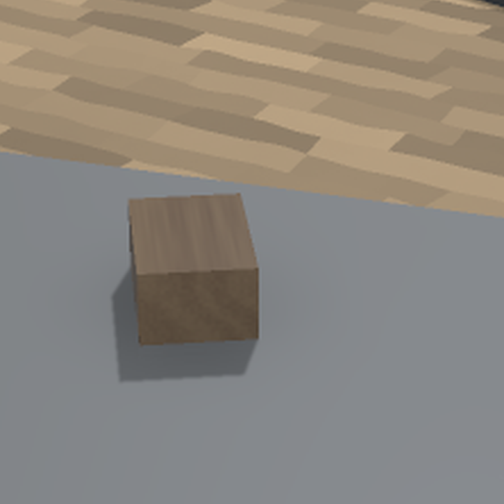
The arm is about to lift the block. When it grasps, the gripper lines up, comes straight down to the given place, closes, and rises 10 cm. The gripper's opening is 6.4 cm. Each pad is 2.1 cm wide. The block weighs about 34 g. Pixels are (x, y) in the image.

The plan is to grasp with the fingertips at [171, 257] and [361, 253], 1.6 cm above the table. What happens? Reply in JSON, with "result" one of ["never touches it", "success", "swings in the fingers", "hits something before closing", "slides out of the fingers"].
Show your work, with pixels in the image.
Way in: a finger hits the block at [168, 217].
Answer: {"result": "hits something before closing"}
